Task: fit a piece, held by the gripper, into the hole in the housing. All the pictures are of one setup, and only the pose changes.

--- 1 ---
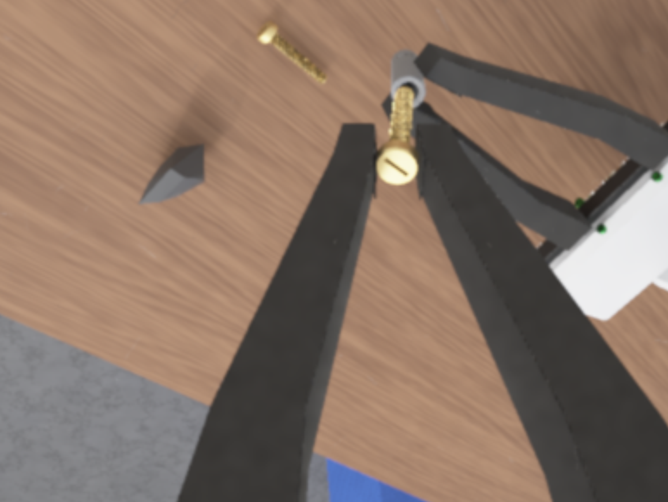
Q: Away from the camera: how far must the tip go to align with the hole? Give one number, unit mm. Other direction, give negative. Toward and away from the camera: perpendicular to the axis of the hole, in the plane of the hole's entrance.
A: 2.0
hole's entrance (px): (408, 92)

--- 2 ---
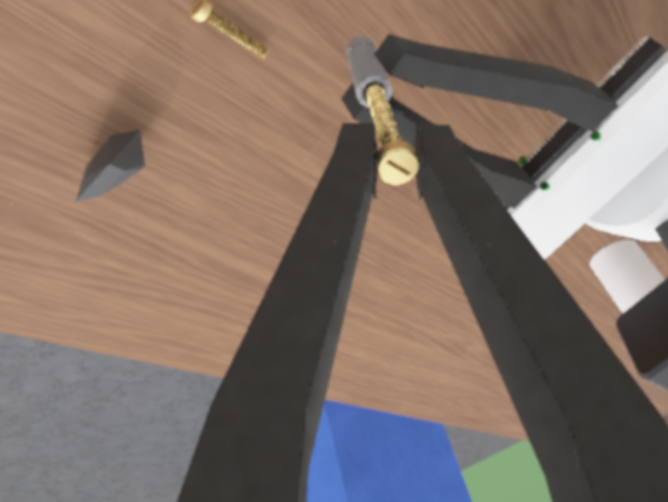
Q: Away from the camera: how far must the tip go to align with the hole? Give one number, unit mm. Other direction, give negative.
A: -0.1
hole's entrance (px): (374, 92)

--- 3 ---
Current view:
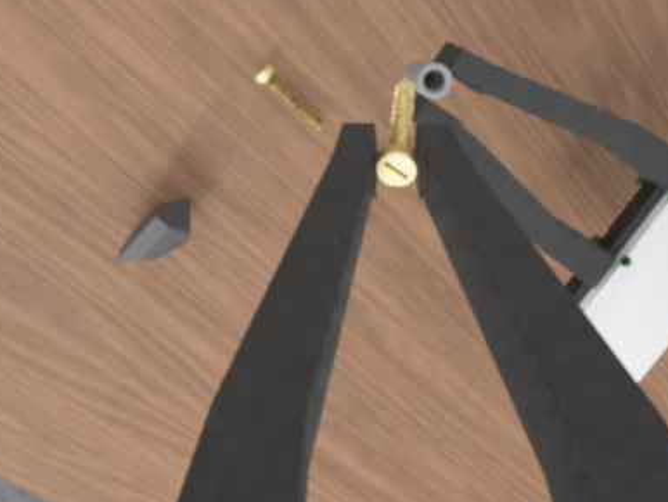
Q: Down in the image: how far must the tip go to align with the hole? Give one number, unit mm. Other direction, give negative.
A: -2.2
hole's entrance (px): (434, 80)

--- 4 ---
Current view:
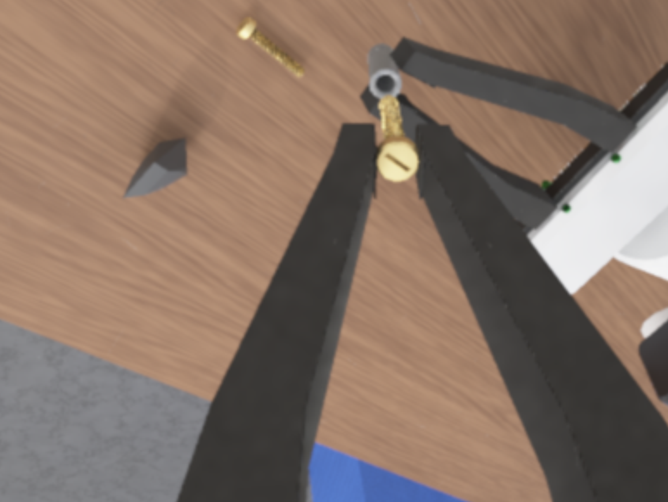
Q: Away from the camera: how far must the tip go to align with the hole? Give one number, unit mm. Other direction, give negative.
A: 0.0
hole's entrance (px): (385, 84)

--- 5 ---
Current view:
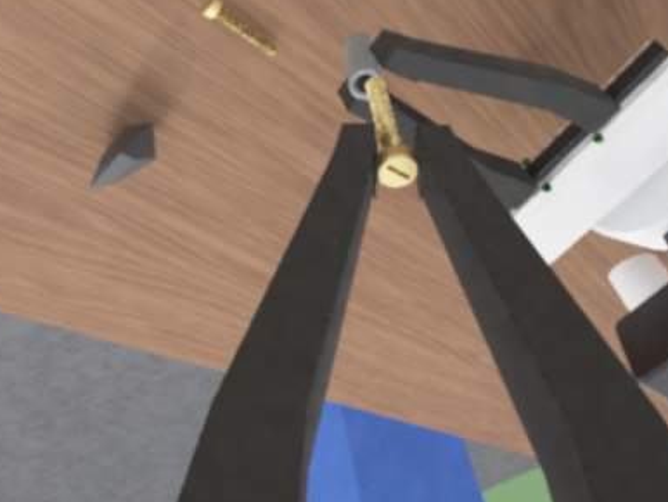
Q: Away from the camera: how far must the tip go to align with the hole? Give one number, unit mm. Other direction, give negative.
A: 3.0
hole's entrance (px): (365, 84)

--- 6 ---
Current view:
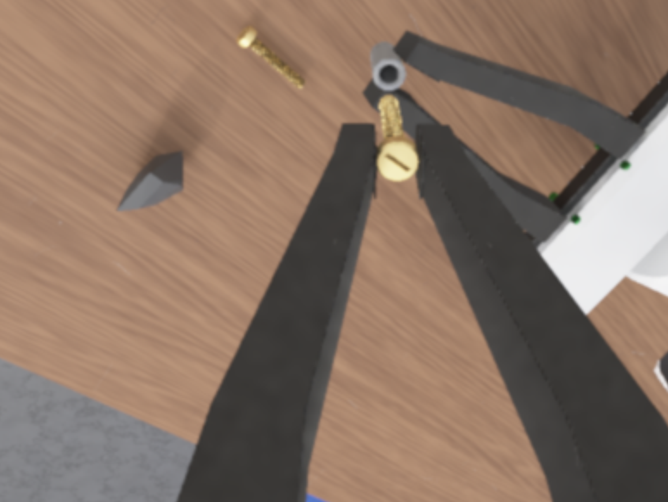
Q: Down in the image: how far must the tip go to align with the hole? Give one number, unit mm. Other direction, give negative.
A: -6.2
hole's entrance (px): (389, 74)

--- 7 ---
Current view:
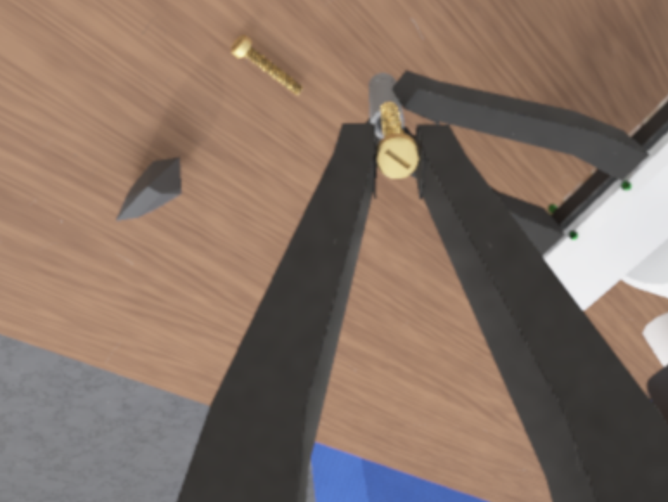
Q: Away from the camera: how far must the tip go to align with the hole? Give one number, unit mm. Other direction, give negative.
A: 6.7
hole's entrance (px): (387, 124)
